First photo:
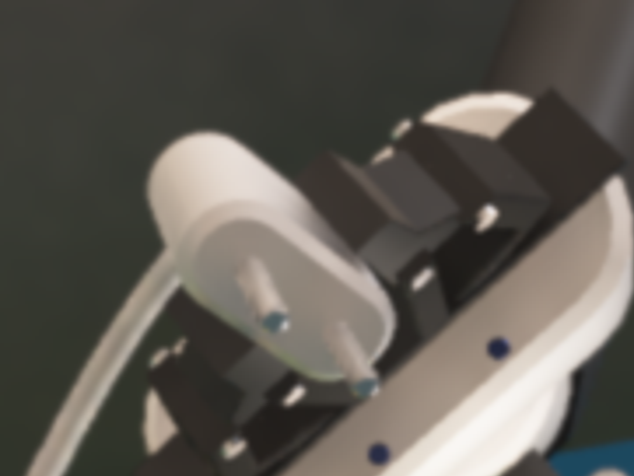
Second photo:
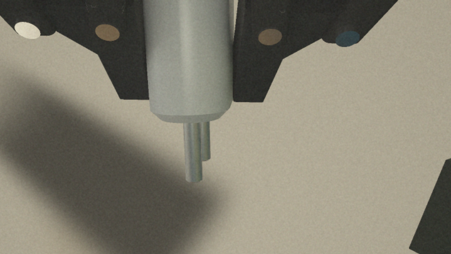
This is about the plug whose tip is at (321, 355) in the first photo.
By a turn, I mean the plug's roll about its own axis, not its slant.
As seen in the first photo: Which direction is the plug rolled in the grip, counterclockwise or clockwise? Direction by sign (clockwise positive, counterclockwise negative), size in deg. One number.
-6.9
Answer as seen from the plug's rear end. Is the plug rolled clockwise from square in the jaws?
Yes
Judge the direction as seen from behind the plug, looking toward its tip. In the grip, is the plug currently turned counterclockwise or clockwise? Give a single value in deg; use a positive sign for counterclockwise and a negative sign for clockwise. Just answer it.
-6.9
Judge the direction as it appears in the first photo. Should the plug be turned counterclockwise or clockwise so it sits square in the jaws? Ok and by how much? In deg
Clockwise, 6.9 degrees
